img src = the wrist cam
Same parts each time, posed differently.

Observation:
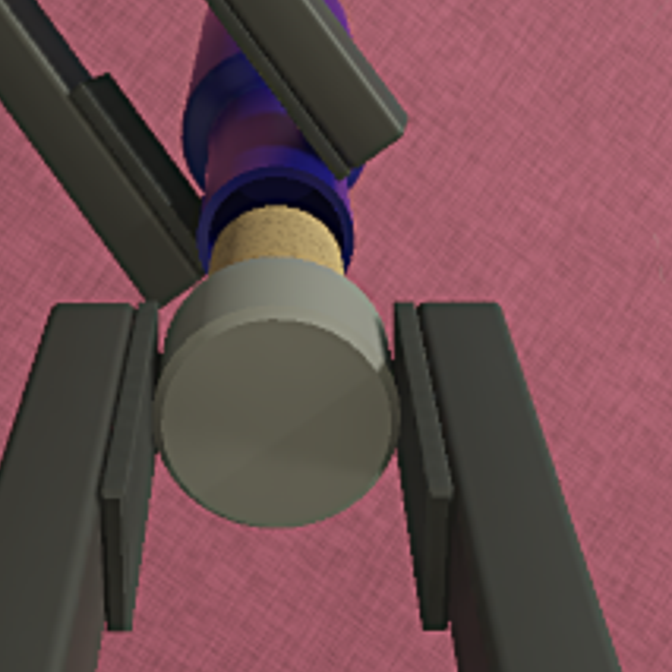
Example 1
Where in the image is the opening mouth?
[275, 240]

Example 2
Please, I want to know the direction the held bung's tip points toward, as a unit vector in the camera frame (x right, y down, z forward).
[-0.01, -0.22, 0.97]

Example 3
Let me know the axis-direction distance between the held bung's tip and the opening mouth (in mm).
8.6

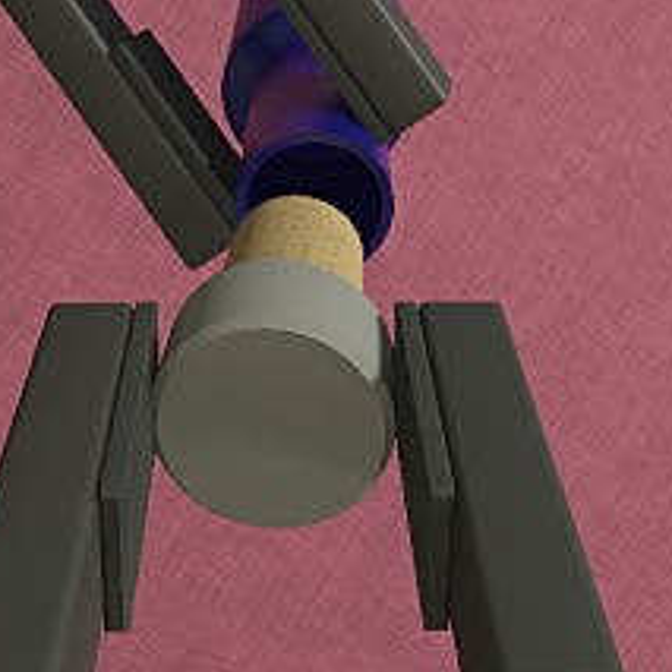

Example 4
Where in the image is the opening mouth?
[314, 205]

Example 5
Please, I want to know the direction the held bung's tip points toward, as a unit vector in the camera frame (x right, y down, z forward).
[0.08, -0.28, 0.96]

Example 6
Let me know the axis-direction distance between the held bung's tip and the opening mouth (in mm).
8.1

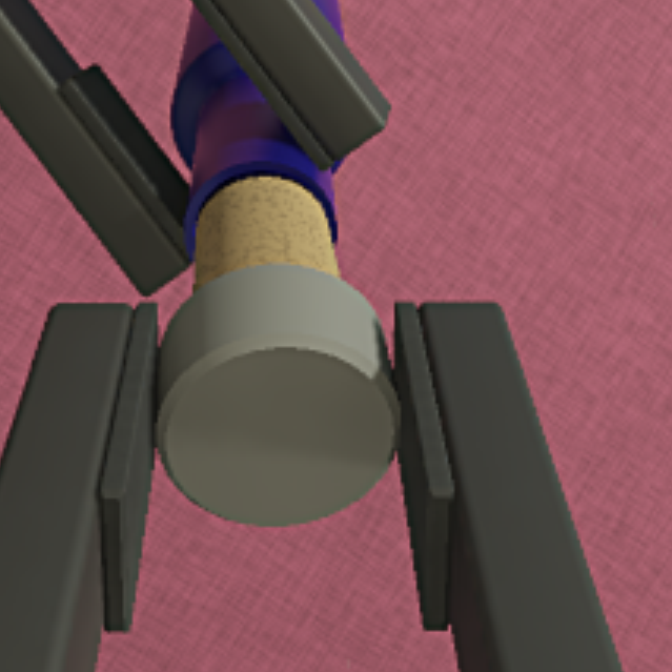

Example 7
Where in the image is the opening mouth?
[260, 232]

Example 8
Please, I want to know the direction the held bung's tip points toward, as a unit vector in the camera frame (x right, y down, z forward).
[-0.07, -0.40, 0.92]

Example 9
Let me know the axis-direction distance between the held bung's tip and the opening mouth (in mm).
13.2

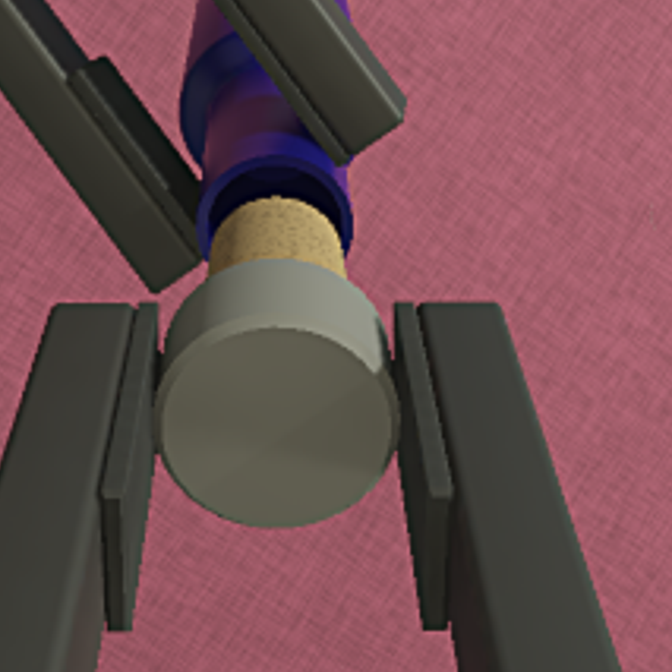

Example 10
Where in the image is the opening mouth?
[275, 227]

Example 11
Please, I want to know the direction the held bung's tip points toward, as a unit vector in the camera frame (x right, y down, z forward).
[-0.01, -0.27, 0.96]

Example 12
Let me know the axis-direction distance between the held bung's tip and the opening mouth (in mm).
8.9

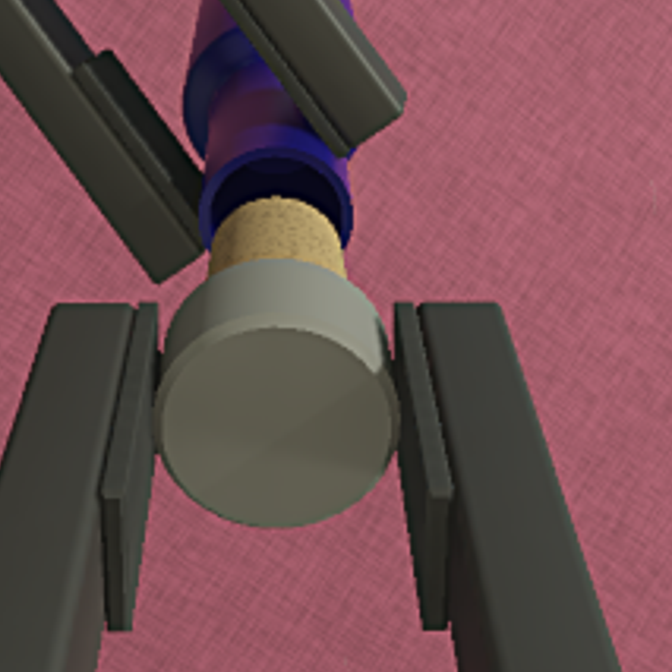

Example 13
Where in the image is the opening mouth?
[276, 218]

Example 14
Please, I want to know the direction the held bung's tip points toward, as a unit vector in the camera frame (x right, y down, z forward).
[-0.01, -0.27, 0.96]

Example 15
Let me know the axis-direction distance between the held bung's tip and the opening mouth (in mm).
11.4

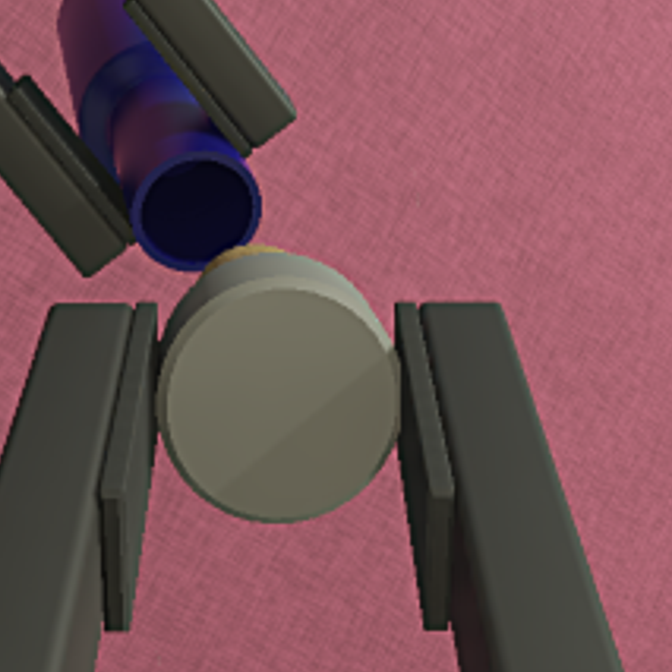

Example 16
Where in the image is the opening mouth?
[197, 212]

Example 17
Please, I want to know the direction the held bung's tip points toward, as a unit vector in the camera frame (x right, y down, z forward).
[-0.10, -0.02, 0.99]

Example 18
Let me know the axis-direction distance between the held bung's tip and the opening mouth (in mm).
42.5

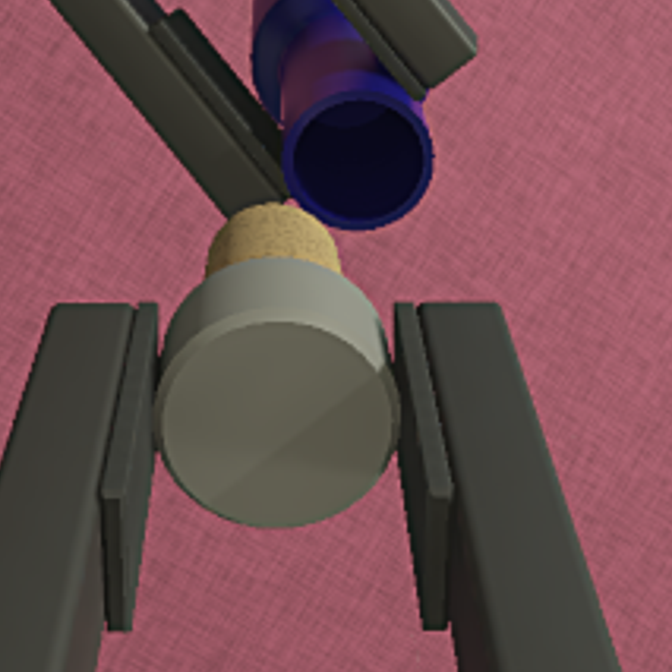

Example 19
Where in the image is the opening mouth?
[358, 161]

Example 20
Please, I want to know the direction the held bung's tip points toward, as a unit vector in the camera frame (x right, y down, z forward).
[-0.02, -0.24, 0.97]

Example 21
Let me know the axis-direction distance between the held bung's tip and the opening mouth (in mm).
16.5

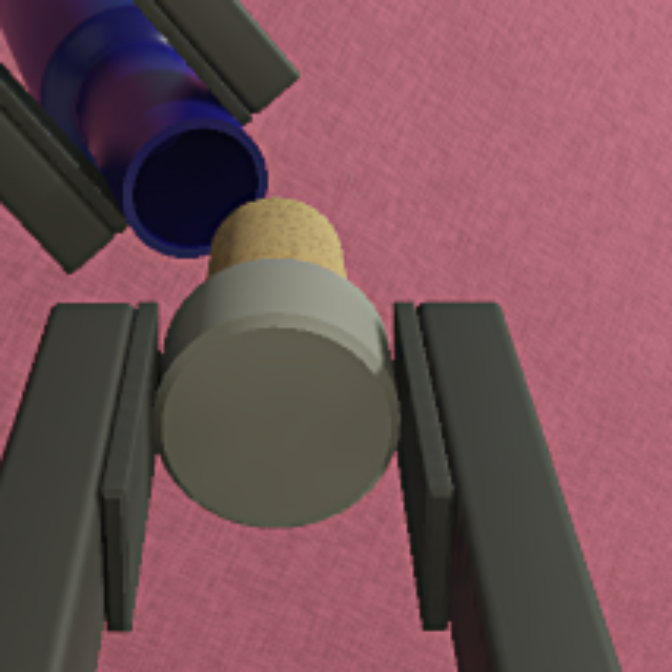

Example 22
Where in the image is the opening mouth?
[196, 189]

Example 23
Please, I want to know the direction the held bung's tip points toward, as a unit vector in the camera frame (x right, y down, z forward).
[-0.01, -0.27, 0.96]

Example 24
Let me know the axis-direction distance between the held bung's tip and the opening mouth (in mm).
20.6
